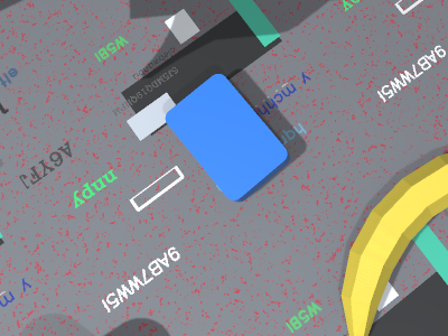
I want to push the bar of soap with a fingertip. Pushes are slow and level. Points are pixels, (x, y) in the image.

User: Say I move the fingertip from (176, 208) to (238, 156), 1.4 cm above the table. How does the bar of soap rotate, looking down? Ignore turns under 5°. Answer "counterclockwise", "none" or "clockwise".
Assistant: counterclockwise
